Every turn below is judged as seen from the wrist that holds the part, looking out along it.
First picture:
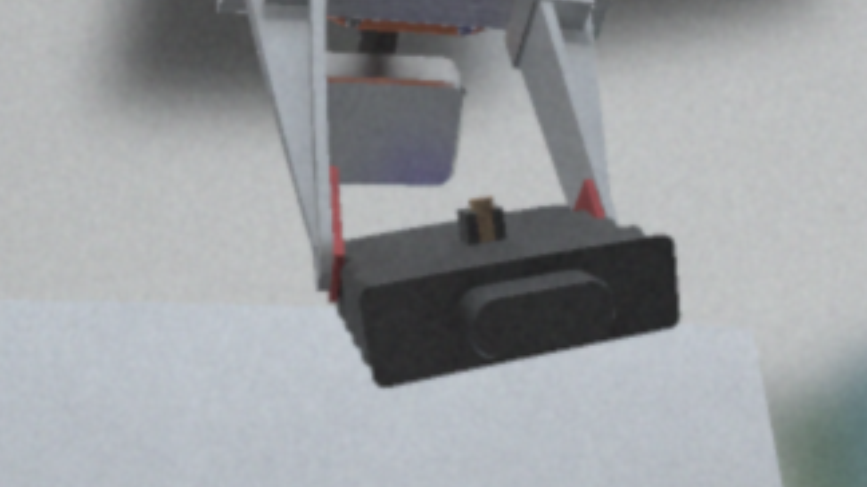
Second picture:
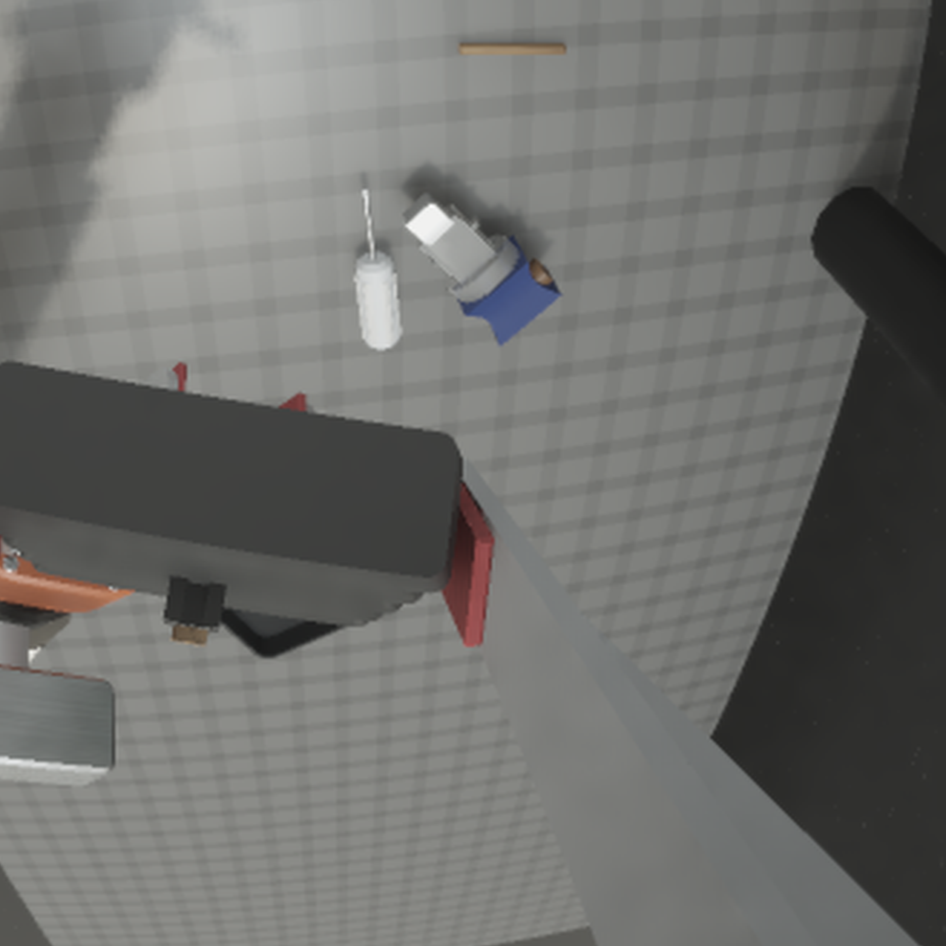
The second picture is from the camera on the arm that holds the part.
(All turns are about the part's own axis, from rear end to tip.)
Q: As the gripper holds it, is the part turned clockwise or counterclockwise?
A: Clockwise
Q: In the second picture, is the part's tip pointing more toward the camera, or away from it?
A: Away
